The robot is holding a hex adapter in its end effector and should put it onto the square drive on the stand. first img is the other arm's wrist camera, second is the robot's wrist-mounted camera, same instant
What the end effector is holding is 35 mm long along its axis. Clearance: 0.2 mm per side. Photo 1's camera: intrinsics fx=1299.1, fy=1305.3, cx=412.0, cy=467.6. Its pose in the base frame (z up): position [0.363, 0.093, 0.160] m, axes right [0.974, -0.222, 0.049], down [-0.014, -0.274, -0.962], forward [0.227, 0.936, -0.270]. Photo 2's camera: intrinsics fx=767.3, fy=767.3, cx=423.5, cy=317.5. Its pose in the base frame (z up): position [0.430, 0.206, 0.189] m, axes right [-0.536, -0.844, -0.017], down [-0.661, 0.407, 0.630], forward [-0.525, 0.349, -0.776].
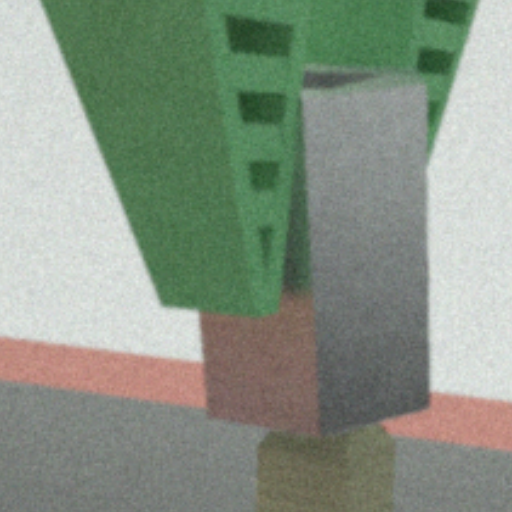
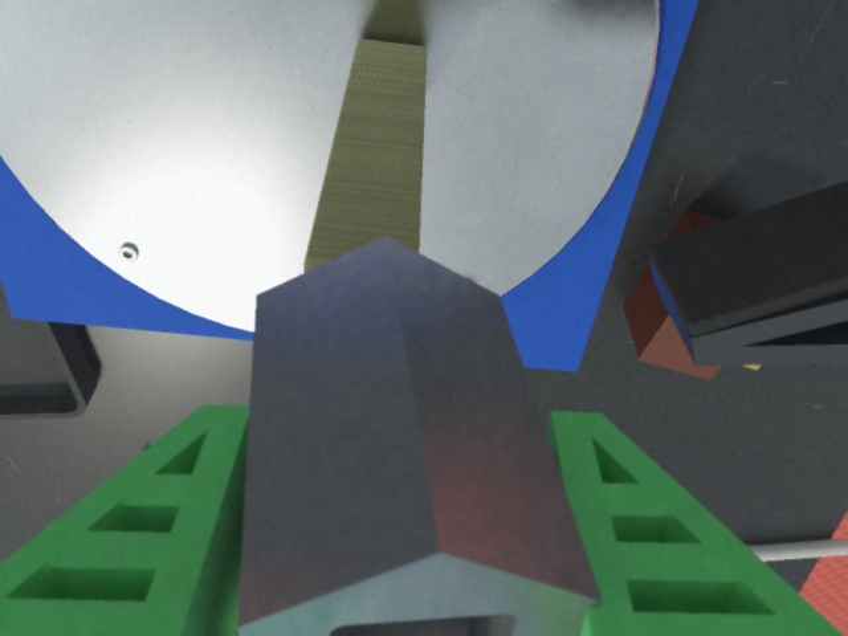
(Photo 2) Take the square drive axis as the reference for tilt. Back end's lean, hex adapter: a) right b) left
a

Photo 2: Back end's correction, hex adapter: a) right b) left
b

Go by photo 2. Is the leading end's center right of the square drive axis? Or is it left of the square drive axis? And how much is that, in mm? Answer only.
Right, 2.4 mm

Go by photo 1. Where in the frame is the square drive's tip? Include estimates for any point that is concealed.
(328,426)

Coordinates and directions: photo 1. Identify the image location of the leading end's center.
(319,393)

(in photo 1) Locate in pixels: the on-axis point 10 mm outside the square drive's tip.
(330,343)

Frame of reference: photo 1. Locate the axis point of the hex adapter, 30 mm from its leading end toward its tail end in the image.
(306,130)

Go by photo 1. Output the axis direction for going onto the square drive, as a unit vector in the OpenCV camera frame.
[-0.05, 0.96, 0.27]

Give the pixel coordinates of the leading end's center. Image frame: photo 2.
(375,345)

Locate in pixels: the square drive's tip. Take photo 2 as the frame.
(356,317)

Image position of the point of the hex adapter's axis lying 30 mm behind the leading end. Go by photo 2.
(408,599)

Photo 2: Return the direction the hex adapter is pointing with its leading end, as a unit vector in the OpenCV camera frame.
[-0.13, -0.64, 0.76]

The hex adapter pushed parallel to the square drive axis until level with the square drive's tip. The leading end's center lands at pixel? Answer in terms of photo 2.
(378,319)

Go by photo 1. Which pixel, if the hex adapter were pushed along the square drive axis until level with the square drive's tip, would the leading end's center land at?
(318,430)

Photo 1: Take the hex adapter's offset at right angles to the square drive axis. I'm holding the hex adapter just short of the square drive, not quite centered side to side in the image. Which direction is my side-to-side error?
Leftward.

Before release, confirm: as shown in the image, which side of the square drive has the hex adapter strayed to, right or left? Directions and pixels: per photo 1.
Left

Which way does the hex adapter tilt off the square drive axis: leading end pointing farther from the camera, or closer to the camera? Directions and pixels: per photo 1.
Farther
